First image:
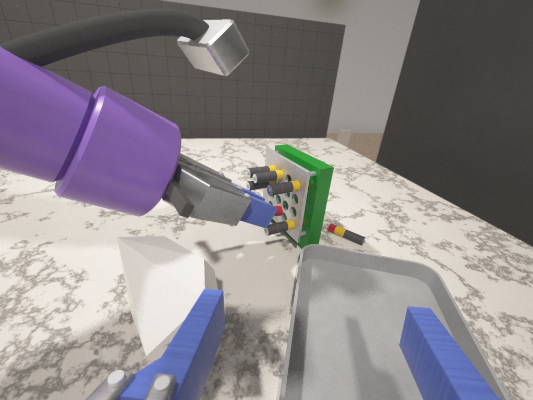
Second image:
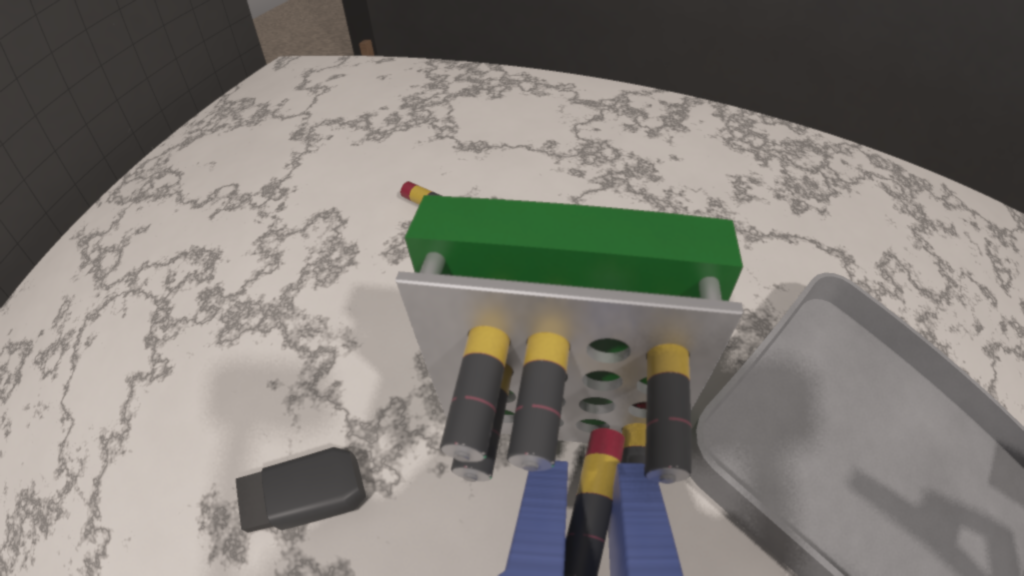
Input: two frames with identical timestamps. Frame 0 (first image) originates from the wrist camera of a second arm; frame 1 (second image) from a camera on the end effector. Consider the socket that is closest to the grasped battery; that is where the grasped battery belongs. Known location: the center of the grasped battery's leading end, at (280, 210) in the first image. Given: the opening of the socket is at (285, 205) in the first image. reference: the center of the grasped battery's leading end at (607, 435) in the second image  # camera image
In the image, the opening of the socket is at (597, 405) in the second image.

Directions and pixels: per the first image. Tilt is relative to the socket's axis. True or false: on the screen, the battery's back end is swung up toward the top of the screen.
True
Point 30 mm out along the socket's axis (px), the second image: (587, 502)
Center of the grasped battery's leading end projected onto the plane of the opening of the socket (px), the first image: (287, 209)
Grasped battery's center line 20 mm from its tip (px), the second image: (594, 498)
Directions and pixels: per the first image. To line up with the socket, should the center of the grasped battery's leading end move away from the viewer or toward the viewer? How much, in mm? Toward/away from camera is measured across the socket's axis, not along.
1.9 mm away
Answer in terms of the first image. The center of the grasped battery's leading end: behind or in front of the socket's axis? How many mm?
1.9 mm in front
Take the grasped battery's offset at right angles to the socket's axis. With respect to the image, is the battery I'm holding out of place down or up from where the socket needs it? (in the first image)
down
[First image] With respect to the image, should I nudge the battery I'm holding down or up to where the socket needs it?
up
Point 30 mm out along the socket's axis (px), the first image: (261, 210)
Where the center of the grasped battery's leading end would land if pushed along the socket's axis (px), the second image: (609, 410)
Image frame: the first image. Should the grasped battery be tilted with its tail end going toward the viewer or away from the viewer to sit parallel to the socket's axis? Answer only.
Toward
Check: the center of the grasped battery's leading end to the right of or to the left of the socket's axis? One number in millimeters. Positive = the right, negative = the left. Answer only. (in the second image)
3.8
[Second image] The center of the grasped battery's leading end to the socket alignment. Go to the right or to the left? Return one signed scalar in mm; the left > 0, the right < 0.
3.8
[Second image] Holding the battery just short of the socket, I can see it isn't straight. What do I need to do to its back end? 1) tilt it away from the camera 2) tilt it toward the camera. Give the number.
1
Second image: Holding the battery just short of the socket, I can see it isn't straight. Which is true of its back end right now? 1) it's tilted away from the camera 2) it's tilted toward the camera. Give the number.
2
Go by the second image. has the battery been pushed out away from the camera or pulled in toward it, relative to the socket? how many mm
pushed out away from the camera, 2.8 mm
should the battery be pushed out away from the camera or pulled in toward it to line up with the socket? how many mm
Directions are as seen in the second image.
pulled in toward the camera, 2.8 mm
